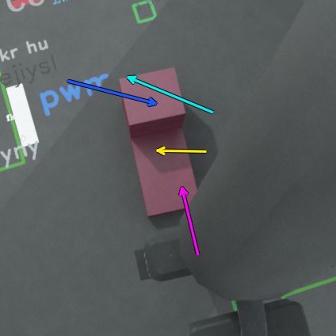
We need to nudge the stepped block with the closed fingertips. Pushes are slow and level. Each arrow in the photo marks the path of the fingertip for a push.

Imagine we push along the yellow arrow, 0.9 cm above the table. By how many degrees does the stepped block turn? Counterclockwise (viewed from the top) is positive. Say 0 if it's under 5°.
-29
